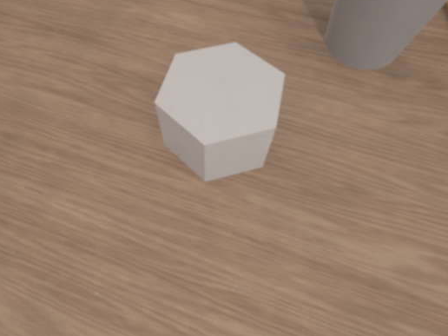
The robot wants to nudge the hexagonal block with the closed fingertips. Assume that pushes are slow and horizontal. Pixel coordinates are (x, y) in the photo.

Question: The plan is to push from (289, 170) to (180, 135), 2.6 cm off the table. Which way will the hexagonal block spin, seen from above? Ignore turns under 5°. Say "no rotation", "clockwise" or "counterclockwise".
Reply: clockwise
